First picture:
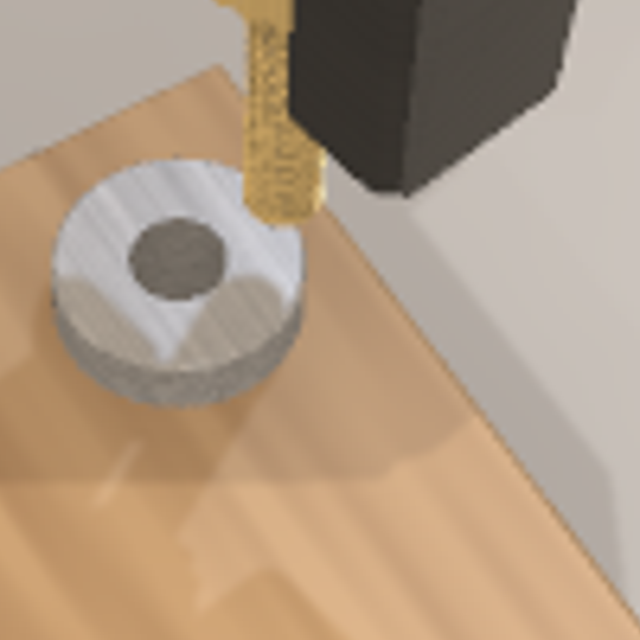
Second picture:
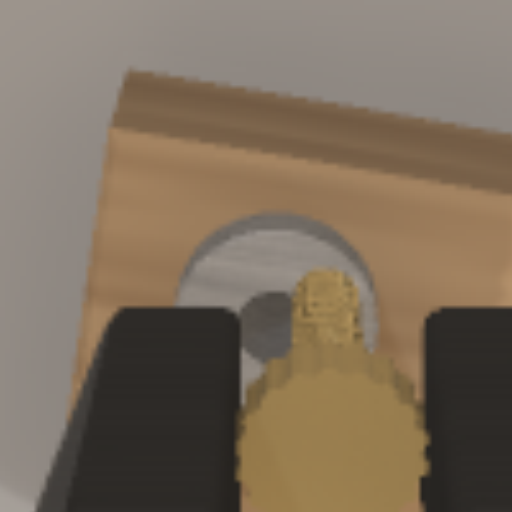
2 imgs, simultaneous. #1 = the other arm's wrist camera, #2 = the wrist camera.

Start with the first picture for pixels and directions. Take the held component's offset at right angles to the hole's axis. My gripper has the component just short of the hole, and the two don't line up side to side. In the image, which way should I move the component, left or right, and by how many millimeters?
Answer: Left, 7.5 mm
